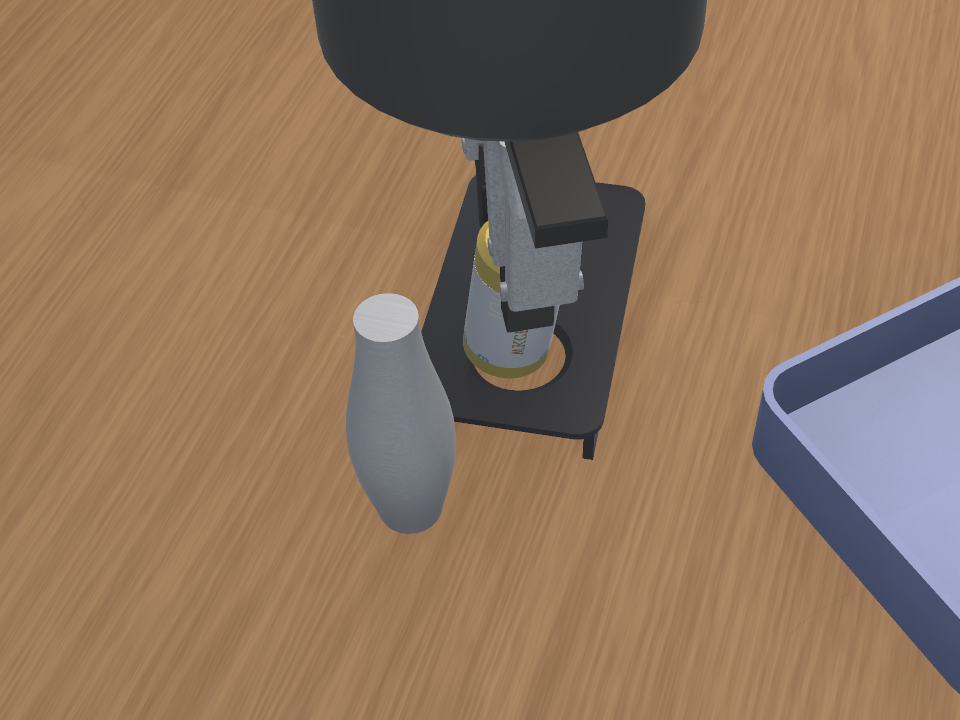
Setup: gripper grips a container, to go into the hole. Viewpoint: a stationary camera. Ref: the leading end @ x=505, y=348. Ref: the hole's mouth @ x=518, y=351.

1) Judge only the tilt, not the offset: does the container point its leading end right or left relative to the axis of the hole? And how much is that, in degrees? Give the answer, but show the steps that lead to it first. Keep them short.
Leading end at x=505, y=348
10 mm back along its center line: x=509, y=325
If it were straight, that would be at x=504, y=324
The difference has a component of 4.7 px right
At about 3.58 px/mm, that's 4.7 / 3.58 = 1.3 mm
Its back end leans asin(1.3 / 10) = 7° that way, so its leading end points left
Answer: 7° left
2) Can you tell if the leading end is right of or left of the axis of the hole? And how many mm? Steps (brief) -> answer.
Leading end at x=505, y=348, hole at x=518, y=351
Gap along the axis ≈ 1.6 mm
Pushed straight in, it lands at x=505, y=351
Its miss has a component of 13.5 px left
Scale that way ≈ 3.5 px/mm
Offset = 13.5 / 3.5 = 3.9 mm
Answer: 3.9 mm left
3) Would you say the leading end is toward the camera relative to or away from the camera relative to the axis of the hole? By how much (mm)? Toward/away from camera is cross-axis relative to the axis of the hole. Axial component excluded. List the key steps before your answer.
Leading end at x=505, y=348, hole at x=518, y=351
Gap along the axis ≈ 1.6 mm
Pushed straight in, it lands at x=505, y=351
Its miss has a component of 0.3 px away from the camera
Scale that way ≈ 2.65 px/mm
Offset = 0.3 / 2.65 = 0.1 mm
Answer: 0.1 mm away
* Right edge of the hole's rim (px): x=565, y=350
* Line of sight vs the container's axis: 39°
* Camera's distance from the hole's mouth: 38.1 cm
